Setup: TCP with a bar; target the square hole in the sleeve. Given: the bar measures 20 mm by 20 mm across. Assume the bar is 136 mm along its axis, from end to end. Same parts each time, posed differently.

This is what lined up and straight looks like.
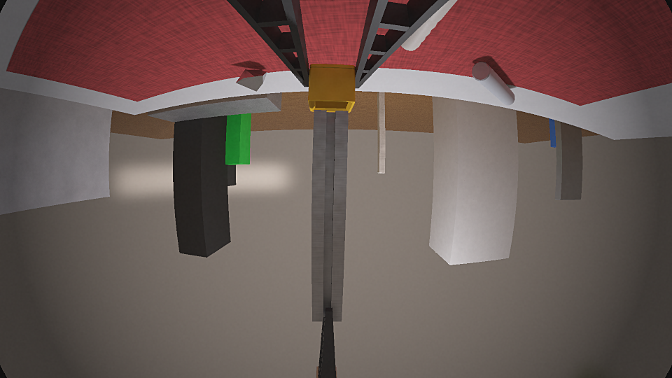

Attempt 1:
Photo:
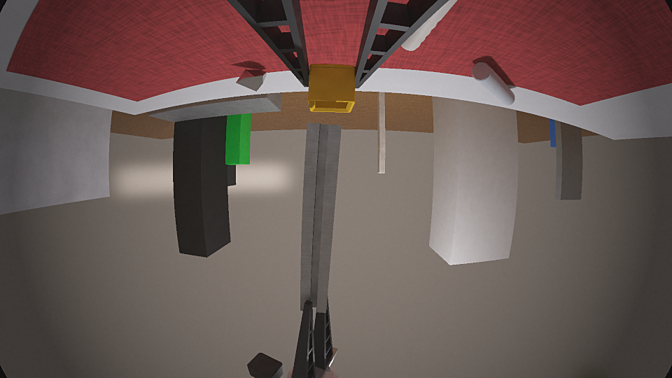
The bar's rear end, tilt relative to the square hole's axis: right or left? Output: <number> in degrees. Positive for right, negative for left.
-3
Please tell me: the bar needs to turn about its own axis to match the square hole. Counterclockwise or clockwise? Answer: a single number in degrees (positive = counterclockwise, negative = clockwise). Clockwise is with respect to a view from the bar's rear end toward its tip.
-2
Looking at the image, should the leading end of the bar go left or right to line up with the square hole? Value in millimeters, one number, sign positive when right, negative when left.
+3.3
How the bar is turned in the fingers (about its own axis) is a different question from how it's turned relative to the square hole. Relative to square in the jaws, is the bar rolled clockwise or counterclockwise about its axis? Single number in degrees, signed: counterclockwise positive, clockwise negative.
-21
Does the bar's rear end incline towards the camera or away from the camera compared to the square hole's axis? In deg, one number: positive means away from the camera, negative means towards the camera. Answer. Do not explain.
+9
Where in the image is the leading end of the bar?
[325, 124]
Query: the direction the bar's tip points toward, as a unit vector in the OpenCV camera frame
[0.08, -0.97, -0.23]
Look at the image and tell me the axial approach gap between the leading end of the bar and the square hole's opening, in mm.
11.5 mm

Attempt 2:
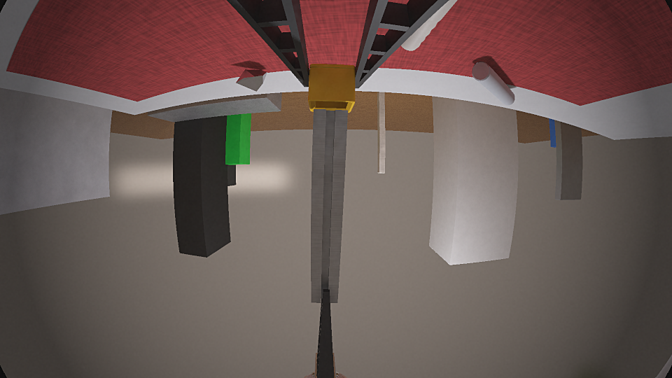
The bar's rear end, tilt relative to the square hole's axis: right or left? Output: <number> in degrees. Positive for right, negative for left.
-1
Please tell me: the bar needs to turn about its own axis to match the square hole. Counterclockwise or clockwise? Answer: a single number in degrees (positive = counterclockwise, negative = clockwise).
0
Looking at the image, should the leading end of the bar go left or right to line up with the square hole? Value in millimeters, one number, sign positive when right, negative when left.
+0.2
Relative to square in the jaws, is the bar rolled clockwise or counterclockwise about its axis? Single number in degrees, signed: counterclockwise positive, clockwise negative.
0
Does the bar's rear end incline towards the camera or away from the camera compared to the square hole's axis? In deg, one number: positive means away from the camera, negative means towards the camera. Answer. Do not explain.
+9
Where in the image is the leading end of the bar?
[330, 111]
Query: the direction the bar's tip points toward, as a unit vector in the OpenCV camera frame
[0.04, -0.97, -0.24]
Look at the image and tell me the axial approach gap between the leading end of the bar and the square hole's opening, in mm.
2.7 mm

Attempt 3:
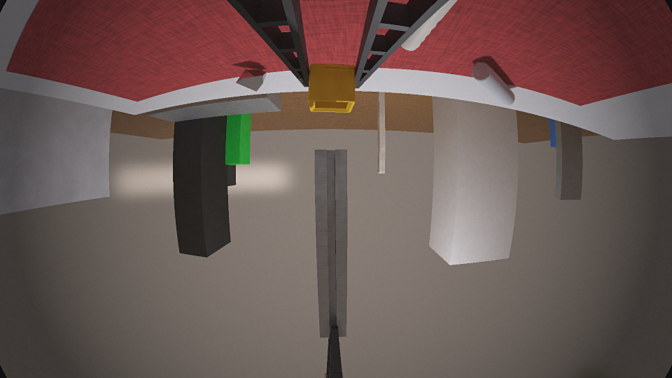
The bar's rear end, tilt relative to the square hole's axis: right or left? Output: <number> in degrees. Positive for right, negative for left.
+2
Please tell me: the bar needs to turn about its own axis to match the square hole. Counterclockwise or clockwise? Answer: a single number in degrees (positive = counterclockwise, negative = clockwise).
+1
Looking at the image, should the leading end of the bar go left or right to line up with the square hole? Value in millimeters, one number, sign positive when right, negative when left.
-0.3
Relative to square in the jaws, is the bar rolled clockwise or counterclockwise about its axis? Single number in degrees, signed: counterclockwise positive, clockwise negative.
0
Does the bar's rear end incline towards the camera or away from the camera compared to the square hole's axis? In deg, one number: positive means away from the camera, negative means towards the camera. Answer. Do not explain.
0
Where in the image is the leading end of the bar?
[330, 150]
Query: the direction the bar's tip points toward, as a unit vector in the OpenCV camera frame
[-0.01, -1.00, -0.08]
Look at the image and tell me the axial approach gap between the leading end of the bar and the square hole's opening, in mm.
27.2 mm

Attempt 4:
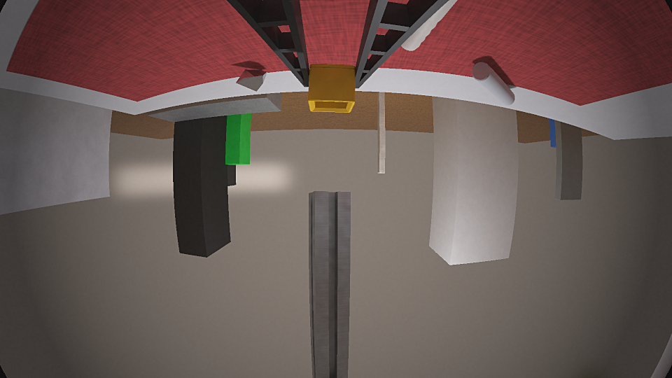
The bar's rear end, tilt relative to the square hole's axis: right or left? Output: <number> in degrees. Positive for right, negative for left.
+1
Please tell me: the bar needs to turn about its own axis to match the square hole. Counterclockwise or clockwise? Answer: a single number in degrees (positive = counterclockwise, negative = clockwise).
+13
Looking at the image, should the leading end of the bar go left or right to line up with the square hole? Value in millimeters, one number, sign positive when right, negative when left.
+0.1
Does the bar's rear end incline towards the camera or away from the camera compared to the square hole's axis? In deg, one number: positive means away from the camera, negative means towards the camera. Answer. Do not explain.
-10
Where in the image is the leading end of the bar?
[328, 192]
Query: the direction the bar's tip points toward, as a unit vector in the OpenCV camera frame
[0.00, -1.00, 0.08]
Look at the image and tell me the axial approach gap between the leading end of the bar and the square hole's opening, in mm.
52.9 mm

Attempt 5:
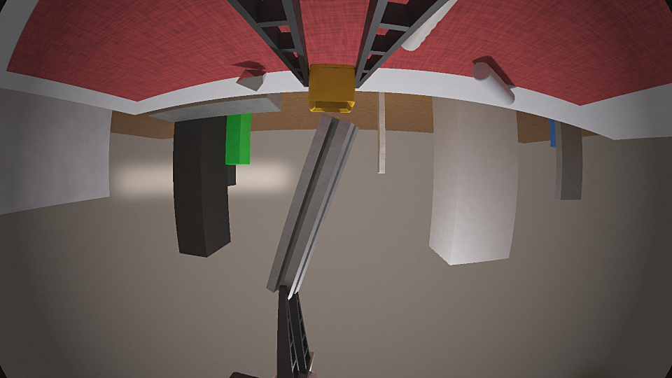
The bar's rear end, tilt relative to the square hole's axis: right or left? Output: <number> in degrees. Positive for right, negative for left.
-19
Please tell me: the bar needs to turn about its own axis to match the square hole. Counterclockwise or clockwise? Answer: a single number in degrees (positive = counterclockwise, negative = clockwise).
-22
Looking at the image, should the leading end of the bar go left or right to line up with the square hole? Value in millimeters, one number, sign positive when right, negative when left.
-7.0
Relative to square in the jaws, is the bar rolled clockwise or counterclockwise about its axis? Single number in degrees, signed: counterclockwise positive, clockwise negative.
+13
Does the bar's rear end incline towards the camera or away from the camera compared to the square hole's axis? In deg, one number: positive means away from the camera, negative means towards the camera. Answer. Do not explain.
+7
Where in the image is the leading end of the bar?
[341, 120]
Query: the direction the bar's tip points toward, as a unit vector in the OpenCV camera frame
[0.34, -0.92, -0.20]
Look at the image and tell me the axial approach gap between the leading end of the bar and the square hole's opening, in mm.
7.3 mm

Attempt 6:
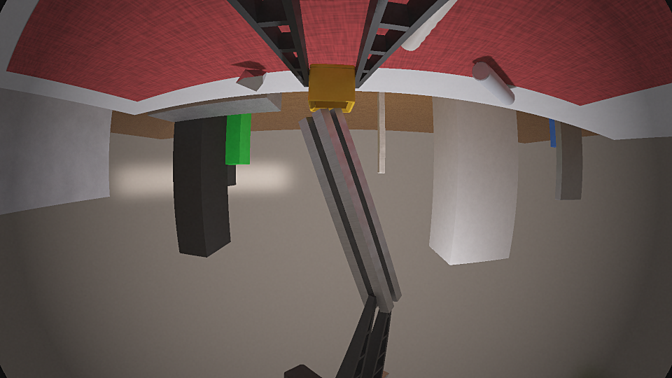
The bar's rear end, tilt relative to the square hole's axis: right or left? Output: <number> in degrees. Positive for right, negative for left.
+20
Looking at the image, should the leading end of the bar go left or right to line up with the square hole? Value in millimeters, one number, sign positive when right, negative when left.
+6.8
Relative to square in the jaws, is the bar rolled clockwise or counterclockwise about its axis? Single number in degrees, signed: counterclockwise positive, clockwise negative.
+3
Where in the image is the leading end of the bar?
[319, 114]
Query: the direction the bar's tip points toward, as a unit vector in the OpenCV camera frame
[-0.33, -0.94, -0.09]
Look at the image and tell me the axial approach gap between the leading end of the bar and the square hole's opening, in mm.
5.1 mm

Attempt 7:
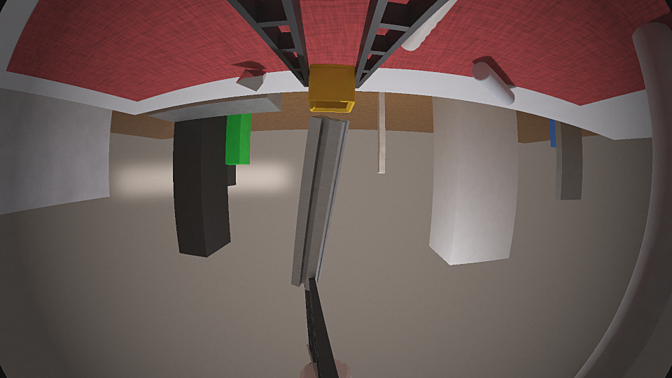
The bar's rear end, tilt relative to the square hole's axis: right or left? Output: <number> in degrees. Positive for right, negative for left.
-8
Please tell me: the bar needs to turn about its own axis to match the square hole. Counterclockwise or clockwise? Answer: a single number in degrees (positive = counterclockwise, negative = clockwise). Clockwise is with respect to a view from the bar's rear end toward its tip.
-17
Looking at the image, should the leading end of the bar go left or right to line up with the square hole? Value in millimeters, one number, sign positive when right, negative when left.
-0.1
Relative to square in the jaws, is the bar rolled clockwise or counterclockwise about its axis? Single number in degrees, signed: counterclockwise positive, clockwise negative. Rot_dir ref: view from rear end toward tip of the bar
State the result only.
+29
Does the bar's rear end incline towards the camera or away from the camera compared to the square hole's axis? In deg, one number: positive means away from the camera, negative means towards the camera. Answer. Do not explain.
+18
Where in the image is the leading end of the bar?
[330, 118]
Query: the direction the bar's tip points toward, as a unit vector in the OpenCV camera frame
[0.17, -0.91, -0.38]
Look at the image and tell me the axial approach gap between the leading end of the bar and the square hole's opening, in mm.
7.6 mm
